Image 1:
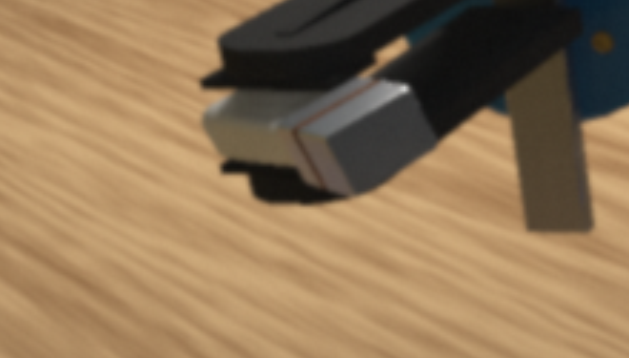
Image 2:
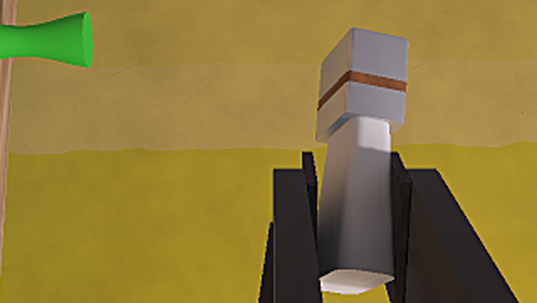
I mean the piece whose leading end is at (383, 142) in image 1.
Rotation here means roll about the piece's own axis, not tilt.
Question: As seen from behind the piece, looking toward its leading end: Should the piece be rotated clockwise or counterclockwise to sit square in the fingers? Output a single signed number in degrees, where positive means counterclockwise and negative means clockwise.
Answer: 16
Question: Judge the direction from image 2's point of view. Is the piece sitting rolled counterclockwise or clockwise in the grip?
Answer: Clockwise
